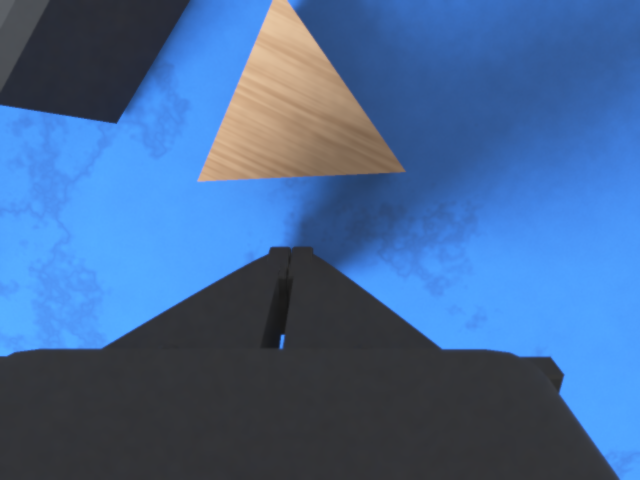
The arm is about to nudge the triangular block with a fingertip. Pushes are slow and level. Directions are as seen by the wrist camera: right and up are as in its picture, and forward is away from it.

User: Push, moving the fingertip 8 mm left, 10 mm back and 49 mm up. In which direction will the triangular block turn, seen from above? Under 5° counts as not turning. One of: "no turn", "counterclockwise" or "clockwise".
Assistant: clockwise
